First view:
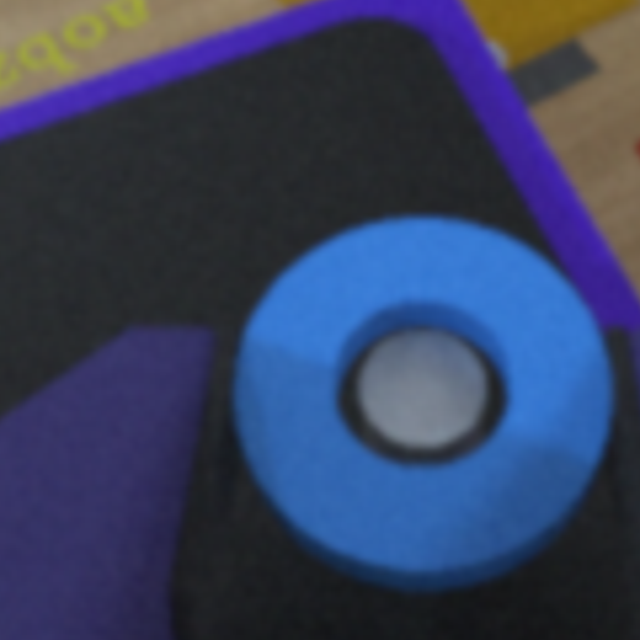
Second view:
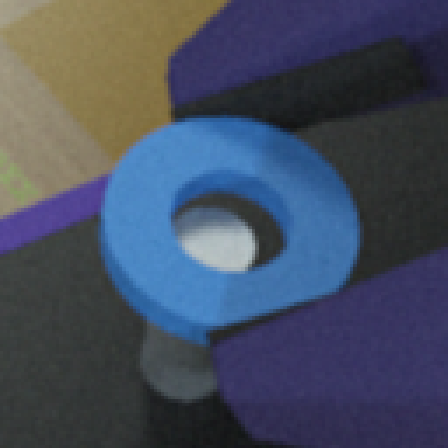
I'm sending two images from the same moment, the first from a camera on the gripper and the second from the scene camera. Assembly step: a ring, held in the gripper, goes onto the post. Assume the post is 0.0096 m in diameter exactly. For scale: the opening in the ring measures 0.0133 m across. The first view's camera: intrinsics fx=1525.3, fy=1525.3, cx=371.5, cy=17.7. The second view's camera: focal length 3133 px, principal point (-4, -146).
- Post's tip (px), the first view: (422, 386)
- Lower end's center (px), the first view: (422, 405)
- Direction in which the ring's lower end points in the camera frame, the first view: [0.03, 0.62, 0.78]
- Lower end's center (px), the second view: (226, 242)
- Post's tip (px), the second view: (210, 243)
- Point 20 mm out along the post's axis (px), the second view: (236, 135)
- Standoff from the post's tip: 0 mm
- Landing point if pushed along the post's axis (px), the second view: (225, 243)
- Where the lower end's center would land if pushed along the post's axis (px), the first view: (422, 406)
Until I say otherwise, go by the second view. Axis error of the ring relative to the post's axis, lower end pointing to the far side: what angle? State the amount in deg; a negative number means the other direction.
0
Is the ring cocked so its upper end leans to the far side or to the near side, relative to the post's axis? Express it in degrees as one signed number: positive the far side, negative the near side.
0
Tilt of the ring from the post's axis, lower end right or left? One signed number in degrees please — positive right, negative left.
0
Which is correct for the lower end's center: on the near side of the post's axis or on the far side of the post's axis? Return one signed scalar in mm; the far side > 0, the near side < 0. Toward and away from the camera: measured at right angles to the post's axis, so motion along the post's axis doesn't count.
+1
